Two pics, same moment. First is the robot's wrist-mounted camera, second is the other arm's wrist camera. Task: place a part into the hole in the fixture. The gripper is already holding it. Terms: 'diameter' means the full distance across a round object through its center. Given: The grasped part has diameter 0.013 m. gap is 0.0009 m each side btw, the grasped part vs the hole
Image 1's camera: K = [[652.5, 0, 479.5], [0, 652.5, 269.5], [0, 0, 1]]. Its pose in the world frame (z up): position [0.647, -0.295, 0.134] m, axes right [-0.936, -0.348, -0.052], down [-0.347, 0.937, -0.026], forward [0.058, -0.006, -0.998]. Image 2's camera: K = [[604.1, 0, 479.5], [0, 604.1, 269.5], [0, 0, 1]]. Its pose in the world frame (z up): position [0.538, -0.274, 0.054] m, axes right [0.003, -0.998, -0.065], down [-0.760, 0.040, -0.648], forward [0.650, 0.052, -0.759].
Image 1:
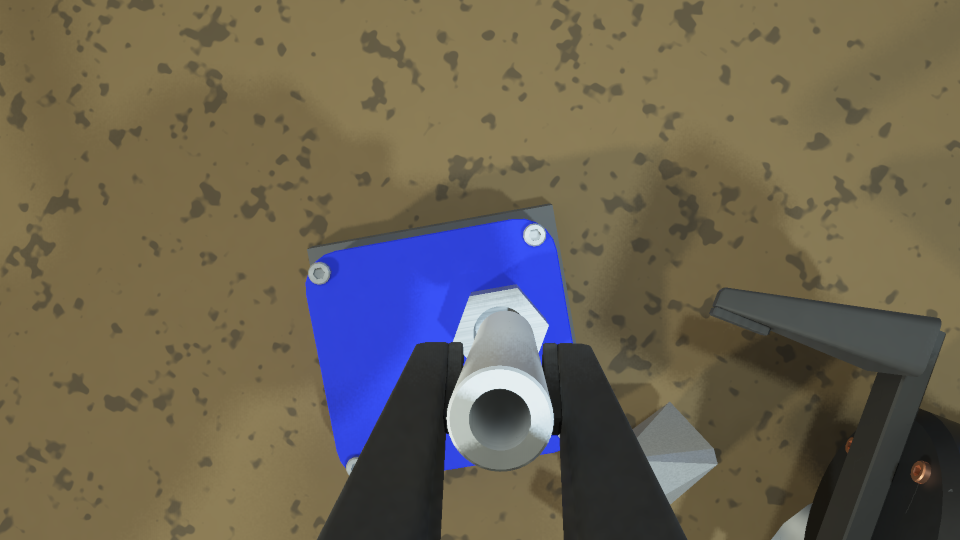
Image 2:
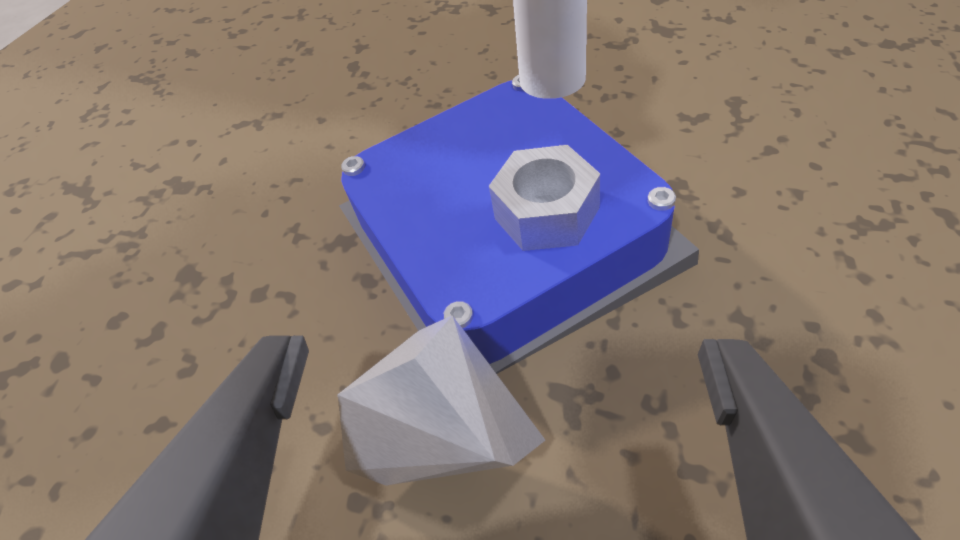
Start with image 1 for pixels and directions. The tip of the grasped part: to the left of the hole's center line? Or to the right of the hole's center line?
right
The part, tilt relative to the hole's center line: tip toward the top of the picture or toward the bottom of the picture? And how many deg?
2 deg down
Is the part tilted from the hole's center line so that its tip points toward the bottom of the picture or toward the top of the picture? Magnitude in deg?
2 deg down
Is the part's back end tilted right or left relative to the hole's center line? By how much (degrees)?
1 deg left
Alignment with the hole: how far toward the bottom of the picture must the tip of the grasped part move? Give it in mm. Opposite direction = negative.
3
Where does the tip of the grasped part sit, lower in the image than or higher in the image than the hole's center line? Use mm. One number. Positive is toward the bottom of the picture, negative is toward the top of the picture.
-3
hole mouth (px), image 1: [500, 333]
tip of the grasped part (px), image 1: [505, 339]
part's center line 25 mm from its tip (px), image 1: [504, 358]
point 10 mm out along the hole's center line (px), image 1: [500, 340]
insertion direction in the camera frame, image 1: [0.04, -0.07, 1.00]
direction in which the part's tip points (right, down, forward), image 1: [0.05, -0.03, 1.00]
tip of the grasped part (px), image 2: [552, 78]
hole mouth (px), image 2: [543, 179]
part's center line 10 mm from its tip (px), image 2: [551, 32]
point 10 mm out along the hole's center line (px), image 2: [541, 147]
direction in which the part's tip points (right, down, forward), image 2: [0.12, 0.63, 0.77]
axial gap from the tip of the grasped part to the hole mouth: 27 mm
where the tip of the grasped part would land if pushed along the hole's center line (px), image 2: [558, 178]
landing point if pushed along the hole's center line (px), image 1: [505, 321]
